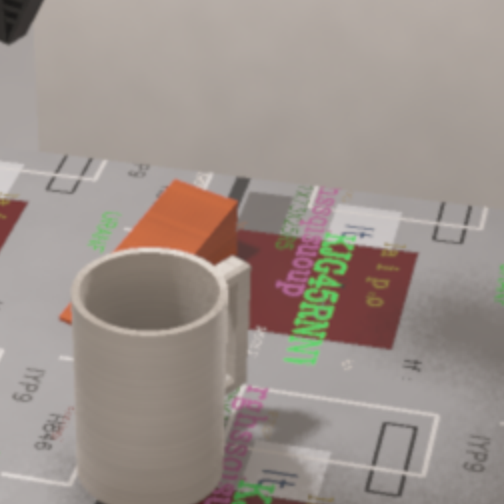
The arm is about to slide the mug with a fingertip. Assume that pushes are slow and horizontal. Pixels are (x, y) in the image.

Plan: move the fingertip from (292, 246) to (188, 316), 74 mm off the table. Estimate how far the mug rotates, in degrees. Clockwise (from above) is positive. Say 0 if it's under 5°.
0
